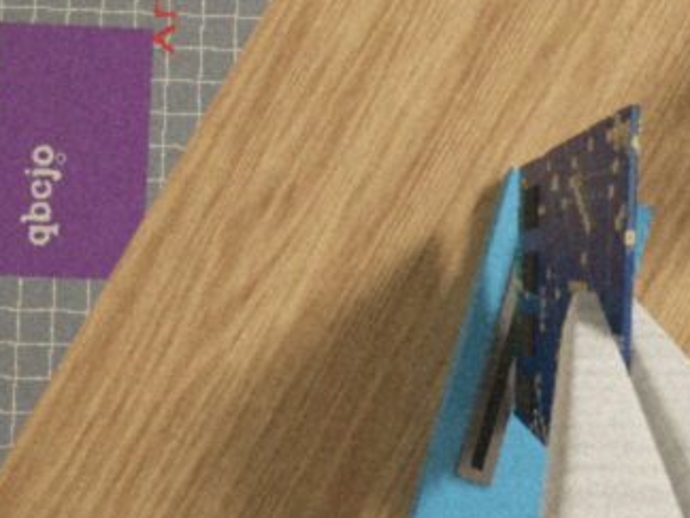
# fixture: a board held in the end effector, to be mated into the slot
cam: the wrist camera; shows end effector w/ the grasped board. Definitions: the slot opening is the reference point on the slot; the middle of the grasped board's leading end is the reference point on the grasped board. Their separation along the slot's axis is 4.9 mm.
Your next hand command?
Tilt the board's back end 7° up in the image, pivoting on its leading end. Turn it 16° clockwise, as seen from its back end. Move the board 1.3 mm left and 13.8 mm down in the image. Then guide it straight in.

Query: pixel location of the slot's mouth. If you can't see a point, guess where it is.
(509, 349)

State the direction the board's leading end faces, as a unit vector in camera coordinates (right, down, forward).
[0.00, -0.09, 1.00]

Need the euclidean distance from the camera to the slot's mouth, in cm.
17.9 cm

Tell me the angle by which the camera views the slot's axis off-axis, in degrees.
14°

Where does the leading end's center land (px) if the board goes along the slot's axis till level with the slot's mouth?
(514, 294)

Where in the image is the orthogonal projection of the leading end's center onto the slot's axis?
(514, 349)

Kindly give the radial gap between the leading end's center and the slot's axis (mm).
13.9 mm
